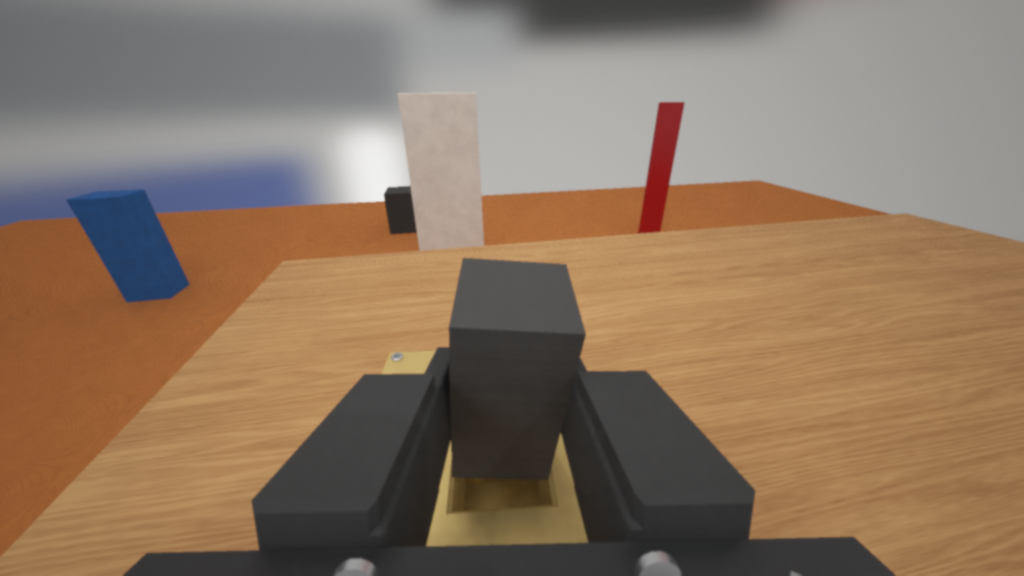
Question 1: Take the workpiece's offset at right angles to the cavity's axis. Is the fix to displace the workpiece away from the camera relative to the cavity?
No
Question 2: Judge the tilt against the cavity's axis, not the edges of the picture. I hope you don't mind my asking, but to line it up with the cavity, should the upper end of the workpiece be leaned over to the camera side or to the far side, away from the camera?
Far side
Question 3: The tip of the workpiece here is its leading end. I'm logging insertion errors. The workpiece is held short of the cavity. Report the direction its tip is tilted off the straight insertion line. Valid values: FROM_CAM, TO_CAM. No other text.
FROM_CAM
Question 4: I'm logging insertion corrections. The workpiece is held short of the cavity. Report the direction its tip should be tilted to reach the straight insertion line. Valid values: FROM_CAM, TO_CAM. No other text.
TO_CAM
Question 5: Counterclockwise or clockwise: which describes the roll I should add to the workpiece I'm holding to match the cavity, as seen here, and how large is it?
Counterclockwise, 2°.
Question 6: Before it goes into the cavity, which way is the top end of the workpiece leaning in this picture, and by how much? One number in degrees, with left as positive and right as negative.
-5°
